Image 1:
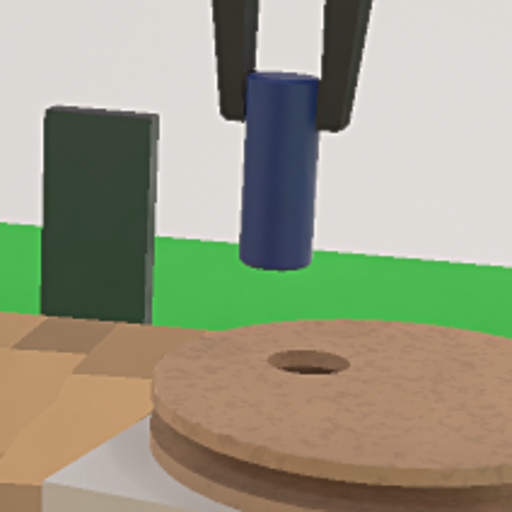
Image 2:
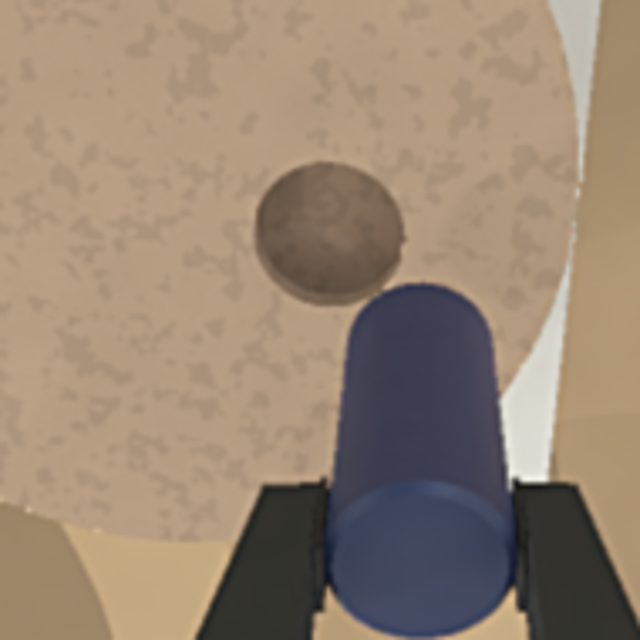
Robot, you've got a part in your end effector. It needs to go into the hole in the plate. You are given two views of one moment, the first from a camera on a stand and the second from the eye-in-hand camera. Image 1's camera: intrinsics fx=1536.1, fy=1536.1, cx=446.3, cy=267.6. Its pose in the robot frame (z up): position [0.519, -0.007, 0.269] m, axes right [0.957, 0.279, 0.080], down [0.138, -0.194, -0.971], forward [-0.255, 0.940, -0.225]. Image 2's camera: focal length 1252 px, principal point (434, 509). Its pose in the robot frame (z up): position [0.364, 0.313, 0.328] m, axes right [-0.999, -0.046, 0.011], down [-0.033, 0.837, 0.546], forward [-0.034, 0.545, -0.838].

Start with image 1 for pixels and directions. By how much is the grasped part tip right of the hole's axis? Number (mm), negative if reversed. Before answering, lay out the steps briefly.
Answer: Tip at (275, 263), hole at (308, 362)
Gap along the axis ≈ 25.4 mm
Pushed straight in, it lands at (270, 349)
Its miss has a component of 39.3 px left
Scale that way ≈ 3.53 px/mm
Offset = 39.3 / 3.53 = 11.1 mm
Final answer: -11.1
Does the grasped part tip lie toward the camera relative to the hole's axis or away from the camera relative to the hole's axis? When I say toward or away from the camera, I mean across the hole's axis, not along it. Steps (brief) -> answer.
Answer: Image 1: tip at (275, 263), hole at (308, 362)
Image 2: tip at (420, 347), hole at (329, 237)
Let g be the gap along the axis, d the offset away from image 1's camera, and s the offset to the right in image 1
s ≈ -11.1 mm
In image 1 it looks 27.4 mm out along the axis: 0.96 g + 0.29 d = 27.4
In image 2 it looks 12.7 mm out along the axis: 0.36 g + 0.81 d + 0.46 s = 12.7
Solving: g = 25.3 mm, d = 10.7 mm
Final answer: Away
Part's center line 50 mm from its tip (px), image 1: (285, 87)
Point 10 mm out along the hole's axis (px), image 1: (310, 327)
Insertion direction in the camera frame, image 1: [-0.08, 0.97, 0.22]
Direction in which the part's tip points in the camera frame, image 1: [-0.08, 0.97, 0.22]
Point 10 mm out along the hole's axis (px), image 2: (325, 261)
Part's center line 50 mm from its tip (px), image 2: (420, 551)
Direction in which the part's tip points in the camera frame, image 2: [-0.01, -0.55, 0.84]
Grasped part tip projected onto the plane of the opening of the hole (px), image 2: (419, 277)
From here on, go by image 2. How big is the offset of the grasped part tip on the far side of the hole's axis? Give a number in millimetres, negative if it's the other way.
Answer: 5.3
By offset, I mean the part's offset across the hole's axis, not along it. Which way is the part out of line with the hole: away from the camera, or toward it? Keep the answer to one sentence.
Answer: It is out of line away from the camera.
